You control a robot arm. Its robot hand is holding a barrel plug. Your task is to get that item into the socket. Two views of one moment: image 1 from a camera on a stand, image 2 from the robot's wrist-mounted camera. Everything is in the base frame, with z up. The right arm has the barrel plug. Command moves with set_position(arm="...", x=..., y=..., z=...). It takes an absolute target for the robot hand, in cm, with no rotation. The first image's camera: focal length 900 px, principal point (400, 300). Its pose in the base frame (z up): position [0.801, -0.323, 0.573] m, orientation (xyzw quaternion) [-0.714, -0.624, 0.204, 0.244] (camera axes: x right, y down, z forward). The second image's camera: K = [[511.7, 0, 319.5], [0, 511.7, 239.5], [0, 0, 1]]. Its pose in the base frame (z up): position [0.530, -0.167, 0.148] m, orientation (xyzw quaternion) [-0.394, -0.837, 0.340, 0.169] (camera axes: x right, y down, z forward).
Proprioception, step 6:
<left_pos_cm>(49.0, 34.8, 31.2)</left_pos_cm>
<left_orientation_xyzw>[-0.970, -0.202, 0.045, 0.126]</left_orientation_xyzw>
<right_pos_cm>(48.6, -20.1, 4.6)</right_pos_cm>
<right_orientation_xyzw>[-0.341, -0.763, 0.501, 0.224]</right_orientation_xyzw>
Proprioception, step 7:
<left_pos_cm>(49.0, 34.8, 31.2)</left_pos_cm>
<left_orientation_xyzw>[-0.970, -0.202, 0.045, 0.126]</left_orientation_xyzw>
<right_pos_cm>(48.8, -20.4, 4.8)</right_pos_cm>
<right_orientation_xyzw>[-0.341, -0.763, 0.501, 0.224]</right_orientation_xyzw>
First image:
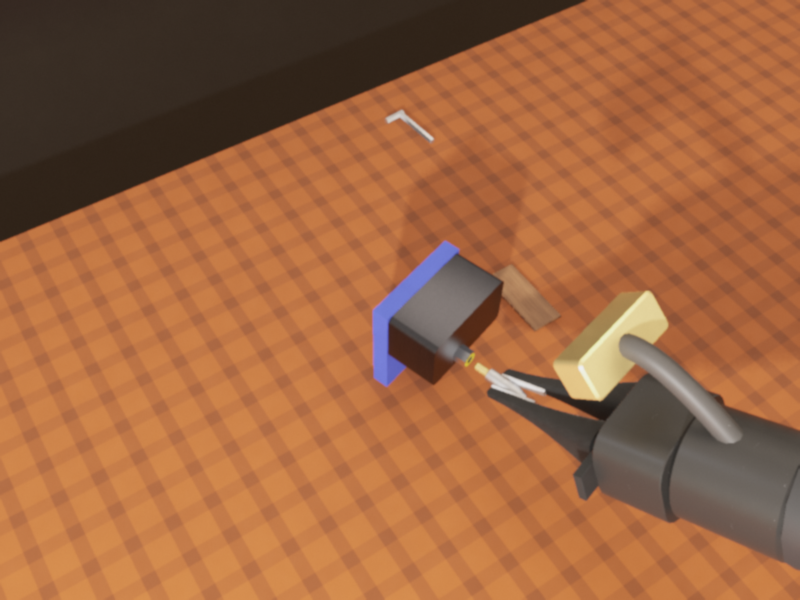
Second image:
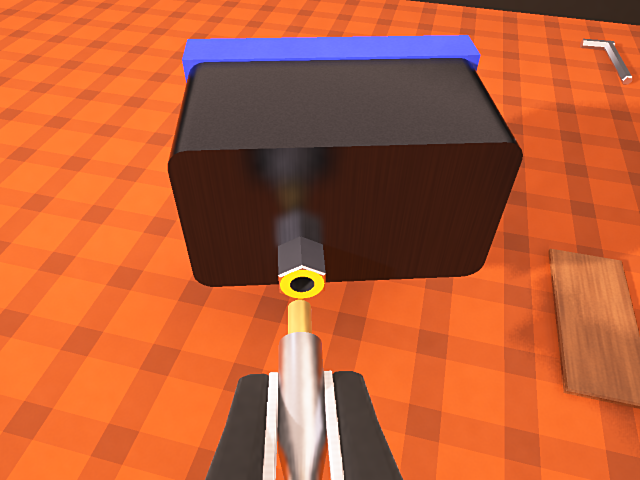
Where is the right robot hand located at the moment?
(48.8, -20.4, 4.8)

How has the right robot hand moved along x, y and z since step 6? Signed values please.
(0.2, -0.3, 0.2)
